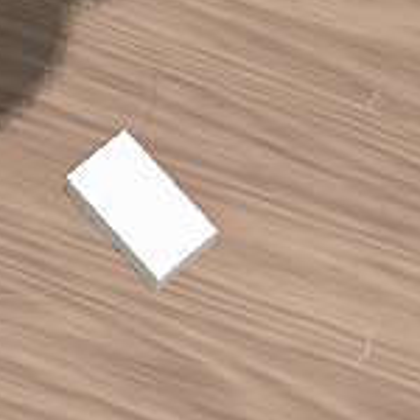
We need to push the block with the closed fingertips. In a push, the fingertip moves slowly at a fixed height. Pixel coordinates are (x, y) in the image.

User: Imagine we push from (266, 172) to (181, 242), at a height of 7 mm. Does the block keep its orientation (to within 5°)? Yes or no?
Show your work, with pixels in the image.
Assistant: In the image, it goes mostly left.
The center of mass is at (140, 210).
The push's line passes below the center of mass.
Pushing left, below the center of mass, turns it clockwise.
Answer: No
